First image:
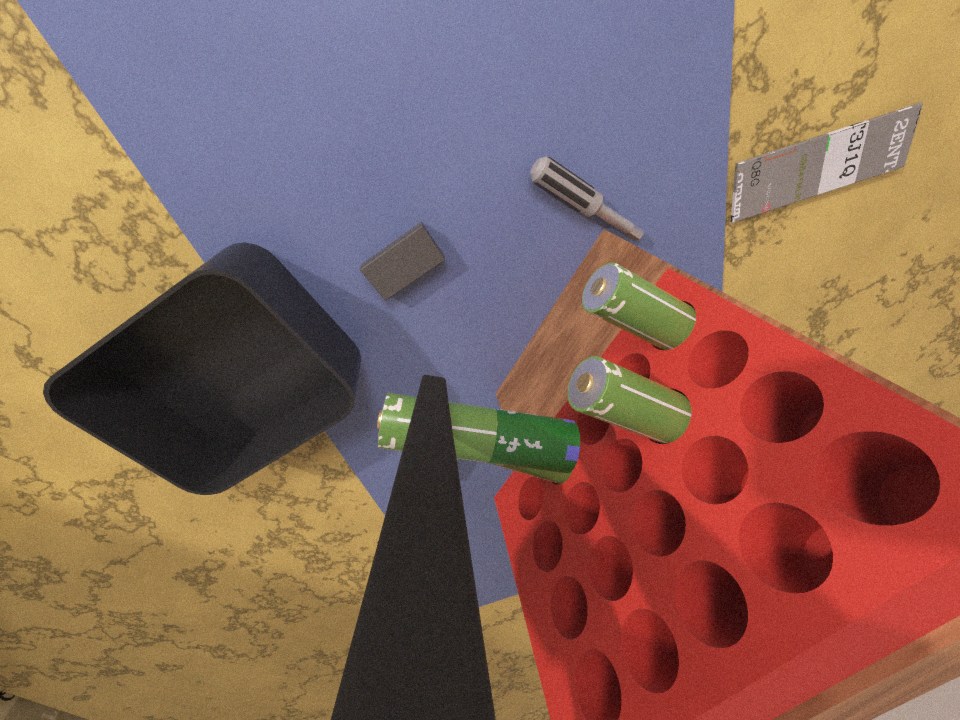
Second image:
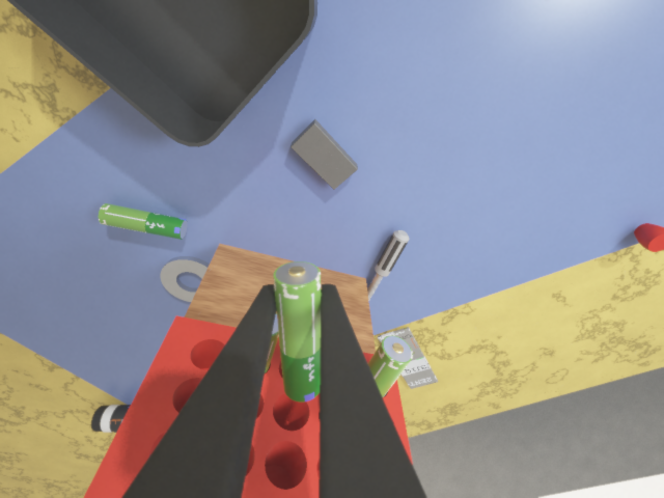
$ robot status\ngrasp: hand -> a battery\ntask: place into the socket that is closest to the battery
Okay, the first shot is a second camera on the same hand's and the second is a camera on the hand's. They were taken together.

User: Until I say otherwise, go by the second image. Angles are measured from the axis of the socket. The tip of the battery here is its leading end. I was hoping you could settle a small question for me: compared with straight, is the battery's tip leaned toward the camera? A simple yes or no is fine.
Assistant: Yes
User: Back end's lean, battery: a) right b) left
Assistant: b
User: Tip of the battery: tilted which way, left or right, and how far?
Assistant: 18° to the right
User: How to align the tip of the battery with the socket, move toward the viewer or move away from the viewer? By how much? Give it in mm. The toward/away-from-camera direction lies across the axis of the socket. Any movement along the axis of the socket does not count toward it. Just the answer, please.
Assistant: Toward, 0.8 mm
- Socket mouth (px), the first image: [620, 464]
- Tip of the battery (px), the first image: [569, 446]
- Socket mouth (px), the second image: [291, 411]
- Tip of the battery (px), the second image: [302, 385]
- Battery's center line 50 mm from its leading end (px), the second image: [298, 303]
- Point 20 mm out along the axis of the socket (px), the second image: [300, 390]
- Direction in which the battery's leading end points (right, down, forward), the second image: [-0.01, 0.88, 0.48]
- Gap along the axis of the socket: 23.4 mm
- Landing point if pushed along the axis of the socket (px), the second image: [291, 409]
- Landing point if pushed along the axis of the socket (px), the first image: [619, 462]
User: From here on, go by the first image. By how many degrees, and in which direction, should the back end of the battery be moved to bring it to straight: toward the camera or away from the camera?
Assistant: 16°, toward the camera
